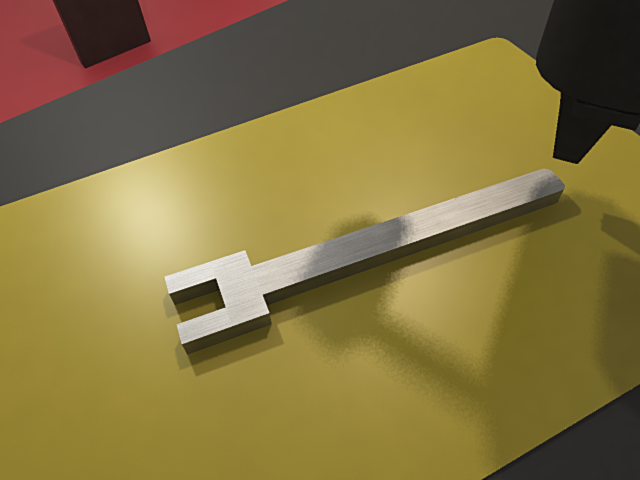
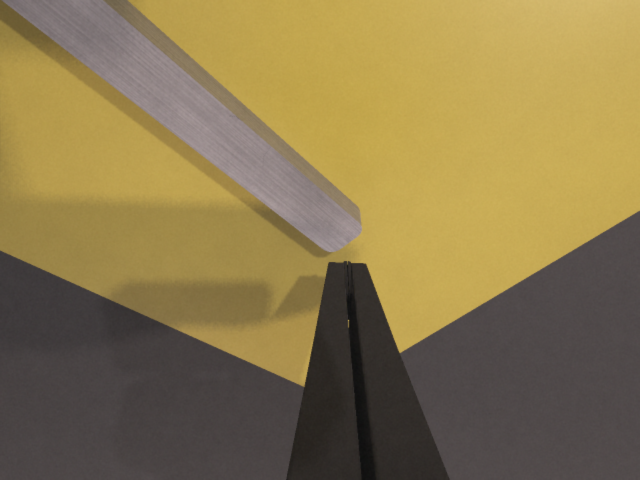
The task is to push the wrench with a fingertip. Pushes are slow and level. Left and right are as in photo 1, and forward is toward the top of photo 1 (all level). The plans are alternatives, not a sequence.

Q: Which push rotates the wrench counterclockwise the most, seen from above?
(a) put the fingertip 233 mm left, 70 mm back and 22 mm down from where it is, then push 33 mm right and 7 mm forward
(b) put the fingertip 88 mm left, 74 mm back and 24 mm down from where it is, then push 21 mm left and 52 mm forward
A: (b)
